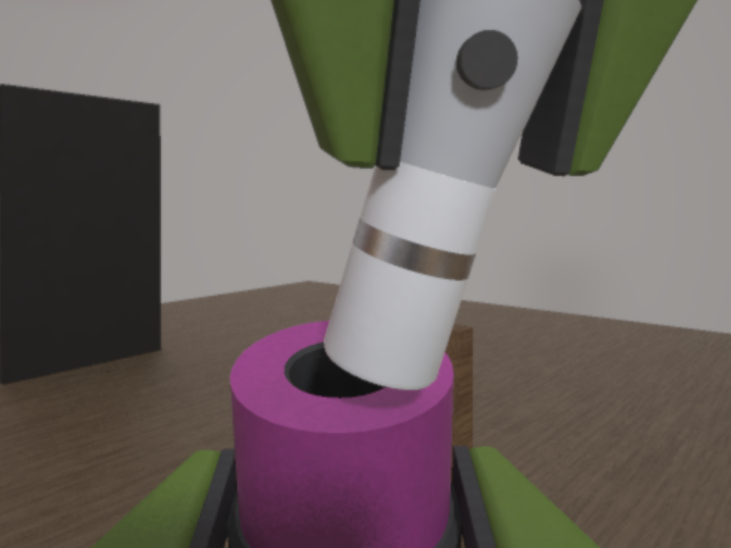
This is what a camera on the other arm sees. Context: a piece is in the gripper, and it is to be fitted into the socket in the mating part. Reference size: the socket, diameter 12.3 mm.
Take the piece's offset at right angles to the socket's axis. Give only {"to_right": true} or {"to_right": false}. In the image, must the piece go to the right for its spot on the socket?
{"to_right": false}
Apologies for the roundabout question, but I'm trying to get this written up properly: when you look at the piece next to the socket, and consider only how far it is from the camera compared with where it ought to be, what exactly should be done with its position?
Move it farther from the camera
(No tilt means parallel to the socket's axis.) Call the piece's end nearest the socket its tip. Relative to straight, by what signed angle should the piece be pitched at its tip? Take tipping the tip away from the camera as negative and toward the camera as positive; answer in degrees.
-7°
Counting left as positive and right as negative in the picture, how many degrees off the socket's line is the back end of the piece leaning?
-17°
